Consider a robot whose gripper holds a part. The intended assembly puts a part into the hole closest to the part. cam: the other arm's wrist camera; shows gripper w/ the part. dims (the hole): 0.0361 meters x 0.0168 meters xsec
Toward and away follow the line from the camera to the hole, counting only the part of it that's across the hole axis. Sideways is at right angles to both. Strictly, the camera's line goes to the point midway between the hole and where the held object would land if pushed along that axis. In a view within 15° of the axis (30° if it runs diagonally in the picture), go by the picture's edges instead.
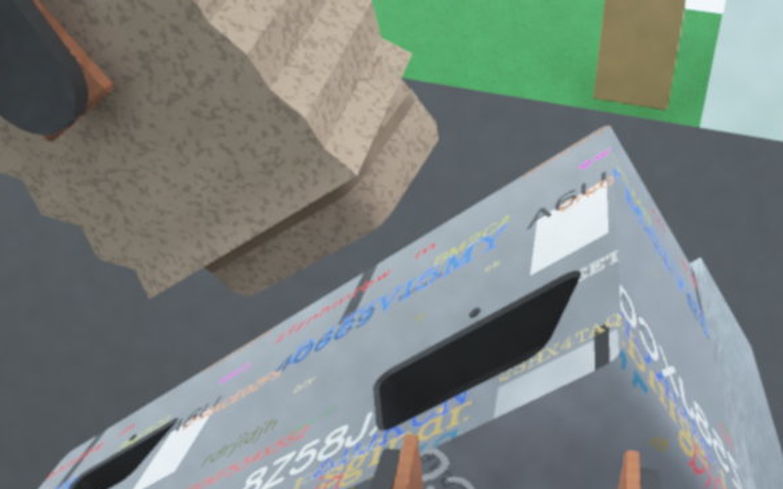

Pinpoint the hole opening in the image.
[465, 357]
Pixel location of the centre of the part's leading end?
[326, 225]
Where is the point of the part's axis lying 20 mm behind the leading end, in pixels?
[200, 98]
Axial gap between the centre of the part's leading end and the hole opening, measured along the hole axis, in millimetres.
25 mm
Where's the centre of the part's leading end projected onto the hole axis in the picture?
[348, 212]
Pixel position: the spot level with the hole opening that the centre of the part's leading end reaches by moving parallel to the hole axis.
[444, 367]
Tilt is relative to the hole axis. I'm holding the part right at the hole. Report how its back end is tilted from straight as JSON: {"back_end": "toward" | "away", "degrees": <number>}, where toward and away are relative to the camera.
{"back_end": "toward", "degrees": 8}
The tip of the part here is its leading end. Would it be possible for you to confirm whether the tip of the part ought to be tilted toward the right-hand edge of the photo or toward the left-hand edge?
It ought to be tilted toward the left-hand edge.
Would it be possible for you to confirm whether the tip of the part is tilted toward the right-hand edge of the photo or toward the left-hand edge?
It is tilted toward the right-hand edge.
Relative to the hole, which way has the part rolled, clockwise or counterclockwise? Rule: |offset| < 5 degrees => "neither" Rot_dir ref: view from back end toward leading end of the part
clockwise
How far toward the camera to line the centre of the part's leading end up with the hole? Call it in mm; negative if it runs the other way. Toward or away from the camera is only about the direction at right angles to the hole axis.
+2
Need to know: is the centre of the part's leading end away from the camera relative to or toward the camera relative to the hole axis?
away
